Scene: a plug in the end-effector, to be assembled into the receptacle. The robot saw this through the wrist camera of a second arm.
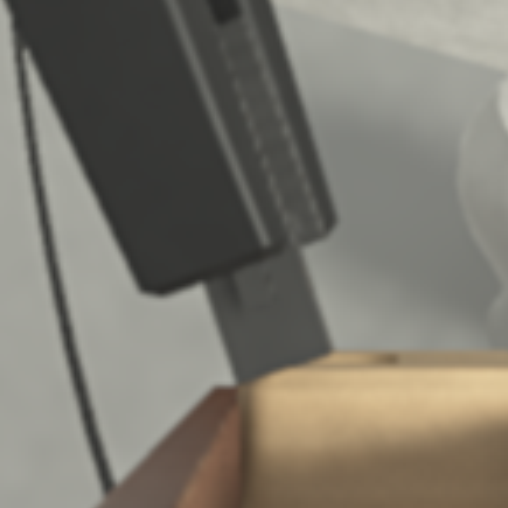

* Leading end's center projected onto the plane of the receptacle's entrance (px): (286, 387)
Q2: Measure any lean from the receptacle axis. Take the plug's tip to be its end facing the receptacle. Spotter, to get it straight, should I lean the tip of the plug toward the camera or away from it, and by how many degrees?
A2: Away from the camera, 11°
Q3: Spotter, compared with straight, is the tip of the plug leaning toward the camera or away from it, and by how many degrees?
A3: Toward the camera, 11°
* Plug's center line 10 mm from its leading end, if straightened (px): (284, 276)
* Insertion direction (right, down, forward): [0.00, 0.97, 0.23]
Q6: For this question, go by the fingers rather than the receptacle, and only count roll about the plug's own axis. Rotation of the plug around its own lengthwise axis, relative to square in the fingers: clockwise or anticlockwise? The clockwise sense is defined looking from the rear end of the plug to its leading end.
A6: Anticlockwise
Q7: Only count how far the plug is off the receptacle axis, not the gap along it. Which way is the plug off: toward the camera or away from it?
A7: Toward the camera, 13.9 mm.
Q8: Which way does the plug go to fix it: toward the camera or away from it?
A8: Away from the camera, 13.9 mm.
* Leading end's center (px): (286, 369)
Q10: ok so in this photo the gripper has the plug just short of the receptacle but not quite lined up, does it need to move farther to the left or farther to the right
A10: farther to the right
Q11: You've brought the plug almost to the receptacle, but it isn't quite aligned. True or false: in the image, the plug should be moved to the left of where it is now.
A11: False
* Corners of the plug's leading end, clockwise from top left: (236, 386), (244, 382), (335, 353), (330, 356)
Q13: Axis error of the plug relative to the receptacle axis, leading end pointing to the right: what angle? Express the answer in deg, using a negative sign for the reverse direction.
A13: 17
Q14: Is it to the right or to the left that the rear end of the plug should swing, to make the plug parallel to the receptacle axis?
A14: Right
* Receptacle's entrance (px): (350, 359)
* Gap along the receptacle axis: 2.0 mm
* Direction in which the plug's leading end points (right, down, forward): [0.31, 0.95, 0.06]
